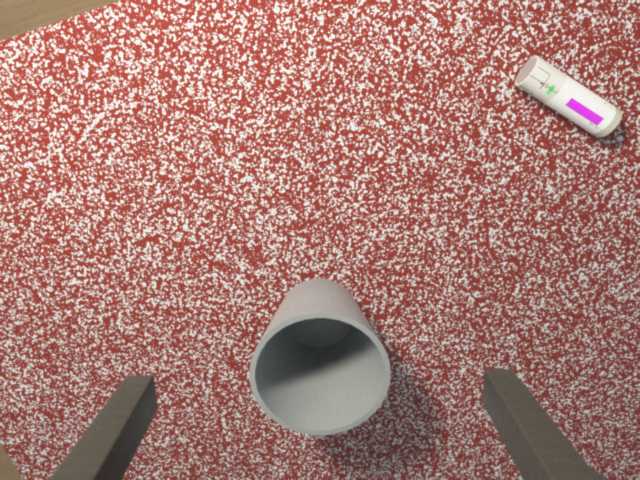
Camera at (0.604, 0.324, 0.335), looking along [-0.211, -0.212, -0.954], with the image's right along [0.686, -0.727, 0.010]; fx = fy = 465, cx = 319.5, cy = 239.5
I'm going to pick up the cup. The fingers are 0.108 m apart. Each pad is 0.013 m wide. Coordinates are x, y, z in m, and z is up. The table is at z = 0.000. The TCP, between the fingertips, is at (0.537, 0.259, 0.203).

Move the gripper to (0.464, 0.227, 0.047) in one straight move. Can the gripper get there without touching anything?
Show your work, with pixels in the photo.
Path of the gripper's tip: (319, 389) to (279, 347)
Height above the table: 0.203 m to 0.047 m
After 0.133 m, a finger hits the cup at (373, 342).
Answer: No

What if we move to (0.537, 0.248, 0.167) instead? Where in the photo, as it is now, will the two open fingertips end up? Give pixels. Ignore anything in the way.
(206, 355) and (471, 351)

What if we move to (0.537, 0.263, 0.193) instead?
(155, 367) and (465, 362)

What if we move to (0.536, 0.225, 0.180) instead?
(243, 408) and (518, 403)

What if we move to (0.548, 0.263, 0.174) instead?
(190, 322) and (472, 317)

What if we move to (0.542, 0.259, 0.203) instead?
(165, 382) and (494, 376)

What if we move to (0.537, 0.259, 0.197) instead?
(161, 382) and (477, 377)

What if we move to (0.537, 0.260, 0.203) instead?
(153, 390) and (480, 384)
